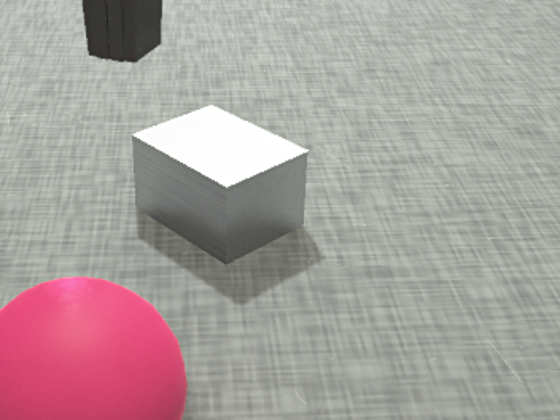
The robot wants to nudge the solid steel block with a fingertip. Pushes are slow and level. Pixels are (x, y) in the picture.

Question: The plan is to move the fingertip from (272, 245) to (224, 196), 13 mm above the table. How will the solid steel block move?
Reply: It slides along with almost no turn.
